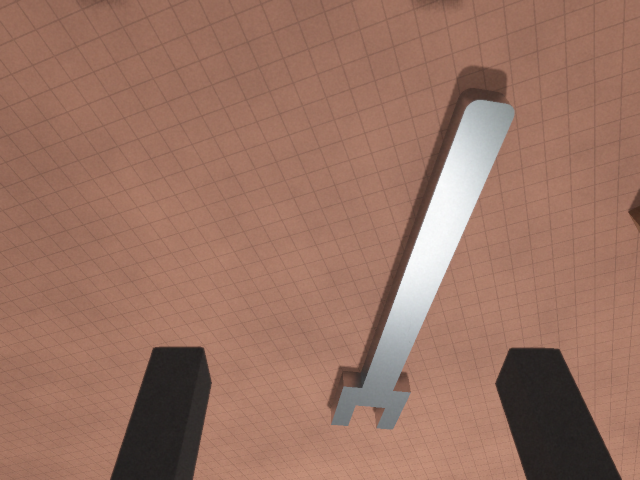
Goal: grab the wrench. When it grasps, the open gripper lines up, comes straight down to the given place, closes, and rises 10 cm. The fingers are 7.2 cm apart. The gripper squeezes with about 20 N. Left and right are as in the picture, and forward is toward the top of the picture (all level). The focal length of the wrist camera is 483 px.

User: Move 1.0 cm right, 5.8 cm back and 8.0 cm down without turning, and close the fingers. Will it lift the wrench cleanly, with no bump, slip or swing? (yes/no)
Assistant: yes

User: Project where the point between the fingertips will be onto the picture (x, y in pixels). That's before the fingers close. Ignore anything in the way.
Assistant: (359, 292)

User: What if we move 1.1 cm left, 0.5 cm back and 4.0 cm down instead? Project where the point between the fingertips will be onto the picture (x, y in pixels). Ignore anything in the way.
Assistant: (310, 266)
